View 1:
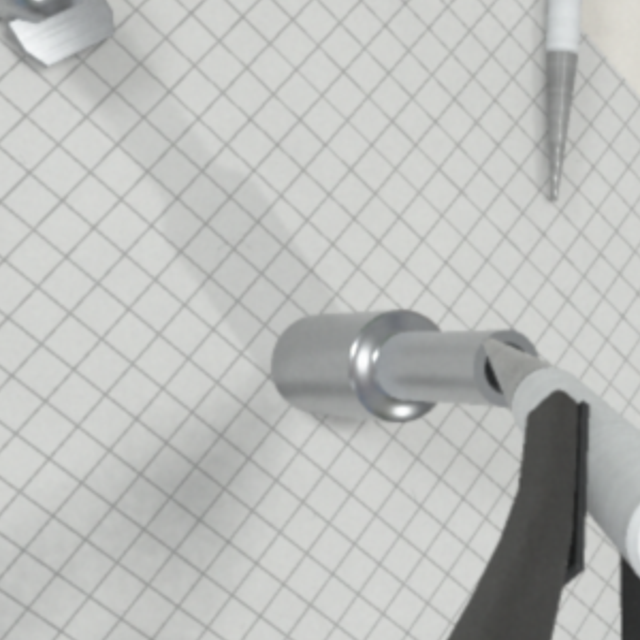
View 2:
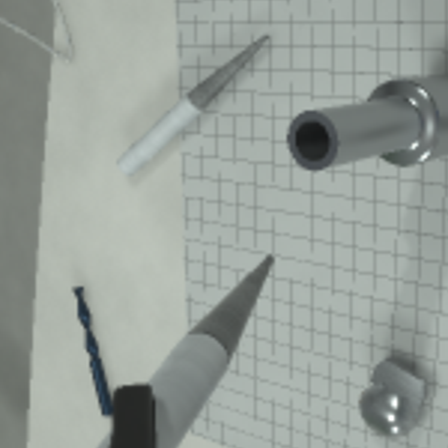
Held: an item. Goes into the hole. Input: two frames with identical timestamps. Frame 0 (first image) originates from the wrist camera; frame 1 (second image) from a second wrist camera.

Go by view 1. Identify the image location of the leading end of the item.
[489, 343]
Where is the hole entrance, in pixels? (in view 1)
[507, 368]
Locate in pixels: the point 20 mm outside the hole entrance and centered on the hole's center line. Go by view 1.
[554, 369]
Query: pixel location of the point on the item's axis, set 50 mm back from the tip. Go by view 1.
[546, 401]
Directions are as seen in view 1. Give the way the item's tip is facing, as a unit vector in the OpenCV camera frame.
[-0.27, -0.11, 0.96]
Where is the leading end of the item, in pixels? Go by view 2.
[269, 259]
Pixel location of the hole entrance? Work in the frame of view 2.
[312, 140]
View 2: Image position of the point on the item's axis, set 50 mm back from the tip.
[205, 352]
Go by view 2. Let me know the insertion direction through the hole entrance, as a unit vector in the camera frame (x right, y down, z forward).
[0.69, -0.25, 0.68]
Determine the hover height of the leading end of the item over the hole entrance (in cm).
3.99 cm
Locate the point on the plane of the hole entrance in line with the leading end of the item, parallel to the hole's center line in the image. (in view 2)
[350, 229]
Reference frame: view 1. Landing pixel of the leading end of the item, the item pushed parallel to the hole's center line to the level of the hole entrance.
[398, 344]
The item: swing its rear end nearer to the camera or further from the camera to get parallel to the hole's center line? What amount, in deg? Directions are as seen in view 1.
further, 19°
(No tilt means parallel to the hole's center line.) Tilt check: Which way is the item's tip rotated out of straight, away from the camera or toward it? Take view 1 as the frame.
The tip is rotated 19° away from the camera.
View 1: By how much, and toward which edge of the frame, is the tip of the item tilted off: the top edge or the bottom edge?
11° toward the top edge
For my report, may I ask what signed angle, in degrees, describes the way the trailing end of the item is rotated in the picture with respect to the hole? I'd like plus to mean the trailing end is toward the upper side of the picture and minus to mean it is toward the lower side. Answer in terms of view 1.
-11°
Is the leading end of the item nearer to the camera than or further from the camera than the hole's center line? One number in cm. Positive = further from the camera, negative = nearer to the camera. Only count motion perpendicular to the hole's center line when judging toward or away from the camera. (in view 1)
-2.76
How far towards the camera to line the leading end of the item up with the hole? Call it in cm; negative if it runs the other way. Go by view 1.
-2.76
